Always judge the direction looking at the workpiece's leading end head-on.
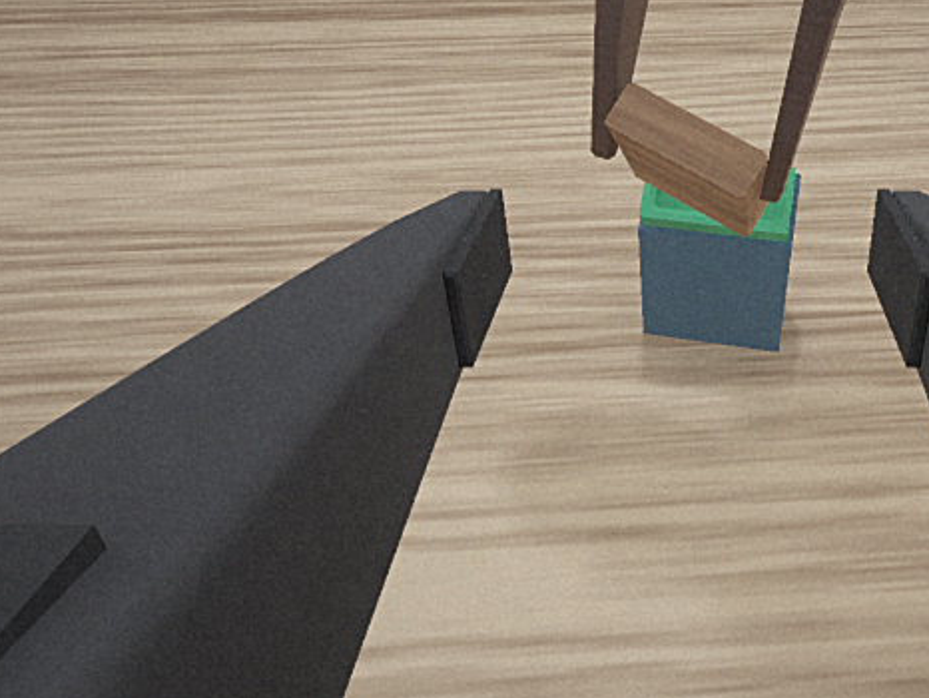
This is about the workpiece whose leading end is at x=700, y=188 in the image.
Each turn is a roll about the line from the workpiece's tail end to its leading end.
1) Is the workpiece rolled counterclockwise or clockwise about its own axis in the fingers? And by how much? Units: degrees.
counterclockwise, 14 deg

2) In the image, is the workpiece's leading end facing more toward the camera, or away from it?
away
